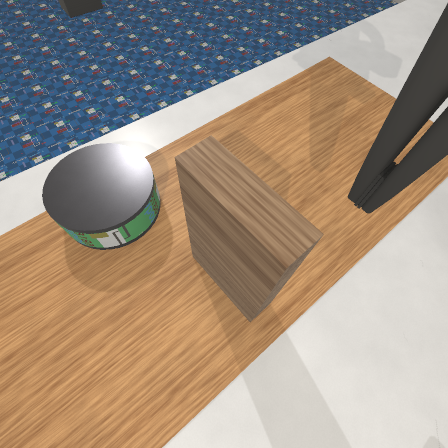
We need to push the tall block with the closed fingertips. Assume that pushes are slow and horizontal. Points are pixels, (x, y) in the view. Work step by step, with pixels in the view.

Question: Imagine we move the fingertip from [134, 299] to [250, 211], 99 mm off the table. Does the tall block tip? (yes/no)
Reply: Center of mass: [234, 249]
The push is 99 mm up, and the edge of the base is 11 mm past the center of mass.
Tipping takes table friction over about 0.1, and most tables have more.
Answer: yes
